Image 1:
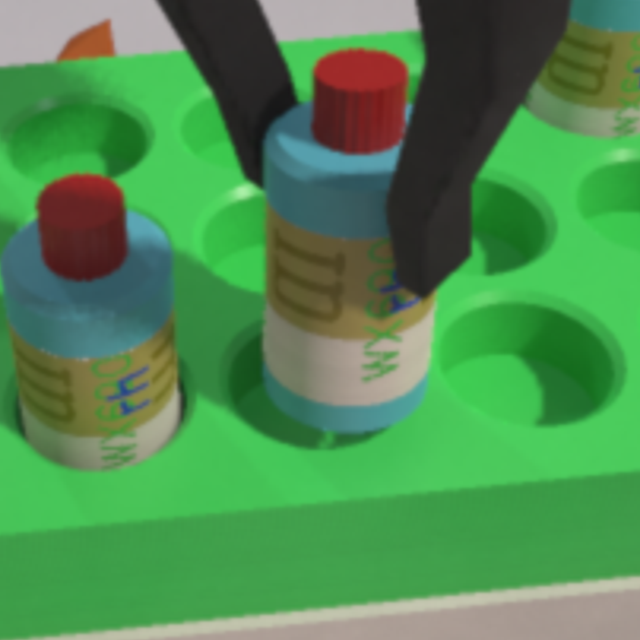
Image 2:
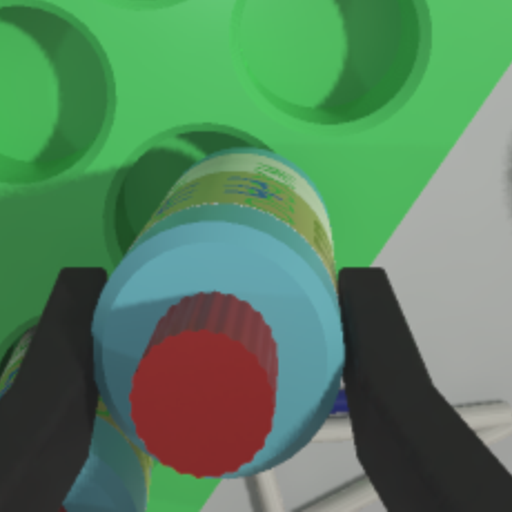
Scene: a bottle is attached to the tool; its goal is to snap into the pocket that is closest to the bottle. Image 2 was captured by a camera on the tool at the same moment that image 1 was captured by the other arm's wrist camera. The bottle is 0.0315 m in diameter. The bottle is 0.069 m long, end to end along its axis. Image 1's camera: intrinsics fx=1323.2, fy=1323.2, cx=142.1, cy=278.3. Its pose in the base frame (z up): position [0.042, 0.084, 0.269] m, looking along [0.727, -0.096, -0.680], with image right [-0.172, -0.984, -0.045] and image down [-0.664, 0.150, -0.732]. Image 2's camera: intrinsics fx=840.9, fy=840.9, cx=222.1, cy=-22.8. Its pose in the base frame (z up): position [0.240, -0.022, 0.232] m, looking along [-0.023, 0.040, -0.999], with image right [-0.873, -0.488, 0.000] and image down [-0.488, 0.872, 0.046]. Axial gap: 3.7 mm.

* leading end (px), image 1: (344, 385)
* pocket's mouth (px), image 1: (314, 375)
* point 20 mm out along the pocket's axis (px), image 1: (318, 304)
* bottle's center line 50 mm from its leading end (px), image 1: (355, 166)
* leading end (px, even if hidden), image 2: (246, 229)
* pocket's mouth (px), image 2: (203, 222)
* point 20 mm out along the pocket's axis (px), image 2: (200, 262)
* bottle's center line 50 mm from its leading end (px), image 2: (219, 334)
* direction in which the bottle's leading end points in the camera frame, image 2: [0.10, 0.03, 0.99]
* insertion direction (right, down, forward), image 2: [0.00, -0.05, 1.00]
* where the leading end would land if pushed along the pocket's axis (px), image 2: (245, 222)
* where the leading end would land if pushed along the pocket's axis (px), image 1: (343, 398)
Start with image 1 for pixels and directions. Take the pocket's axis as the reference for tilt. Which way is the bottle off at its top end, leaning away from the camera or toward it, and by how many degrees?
Away from the camera, 7°
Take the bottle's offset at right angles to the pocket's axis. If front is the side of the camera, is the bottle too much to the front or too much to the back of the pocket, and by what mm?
Too much to the front, 5.5 mm.
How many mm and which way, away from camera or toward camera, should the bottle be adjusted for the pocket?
5.5 mm away from the camera.
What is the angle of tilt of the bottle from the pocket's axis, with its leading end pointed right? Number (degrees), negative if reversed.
1
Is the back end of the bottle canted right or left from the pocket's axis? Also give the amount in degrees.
left, 1 degree
